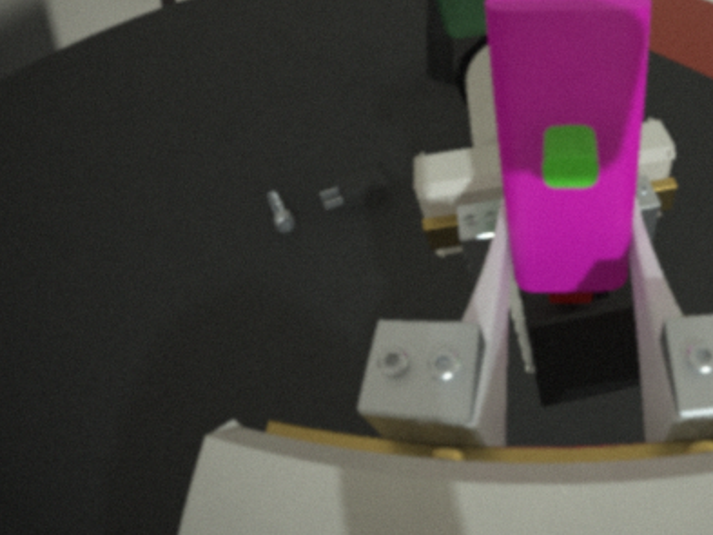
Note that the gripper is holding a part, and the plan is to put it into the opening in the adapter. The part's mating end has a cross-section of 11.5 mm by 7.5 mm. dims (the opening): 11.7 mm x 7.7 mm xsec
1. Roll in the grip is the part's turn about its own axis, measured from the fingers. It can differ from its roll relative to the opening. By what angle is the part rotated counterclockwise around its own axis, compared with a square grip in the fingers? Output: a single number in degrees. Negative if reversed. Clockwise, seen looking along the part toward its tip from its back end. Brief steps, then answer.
Across its tip, its midline runs from (550, 292) to (590, 292)
Square in the fingers, that would run from (550, 292) to (590, 292)
So it's rolled about 0°
=> 0
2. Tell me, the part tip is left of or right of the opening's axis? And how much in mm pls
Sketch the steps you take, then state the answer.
Tip at (570, 292), opening at (586, 290)
Gap along the axis ≈ 3.0 mm
Pushed straight in, it lands at (570, 298)
Its miss has a component of 15.8 px left
Scale that way ≈ 3.51 px/mm
Offset = 15.8 / 3.51 = 4.5 mm
=> 4.5 mm left
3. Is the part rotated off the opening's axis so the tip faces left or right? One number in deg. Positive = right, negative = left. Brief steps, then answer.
Tip at (570, 292)
50 mm back along its center line: (568, 144)
If it were straight, that would be at (566, 146)
The difference has a component of 2.7 px right
At about 4.85 px/mm, that's 2.7 / 4.85 = 0.6 mm
Its back end leans asin(0.6 / 50) = 1° that way, so its tip points left
=> -1
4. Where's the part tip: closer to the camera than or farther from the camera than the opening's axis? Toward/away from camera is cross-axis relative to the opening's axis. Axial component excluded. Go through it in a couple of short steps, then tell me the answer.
Tip at (570, 292), opening at (586, 290)
Gap along the axis ≈ 3.0 mm
Pushed straight in, it lands at (570, 298)
Its miss has a component of 7.9 px closer to the camera
Scale that way ≈ 2.81 px/mm
Offset = 7.9 / 2.81 = 2.8 mm
=> closer
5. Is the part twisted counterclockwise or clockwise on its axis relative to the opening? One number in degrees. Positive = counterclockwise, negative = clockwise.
-12
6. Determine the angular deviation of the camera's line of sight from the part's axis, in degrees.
37
